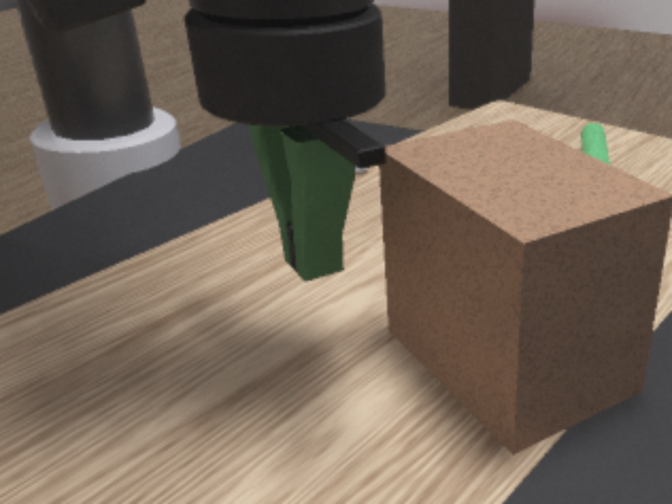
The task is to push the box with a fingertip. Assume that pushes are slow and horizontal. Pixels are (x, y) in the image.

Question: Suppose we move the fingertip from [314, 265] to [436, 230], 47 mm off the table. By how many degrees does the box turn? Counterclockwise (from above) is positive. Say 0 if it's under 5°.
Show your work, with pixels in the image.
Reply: In the image, it goes mostly right.
The center of mass is at [513, 271]. Projected to the push's height, it's at [513, 264].
The push's line passes above the center of mass.
Pushing right, above the center of mass, turns it clockwise.
Answer: -24
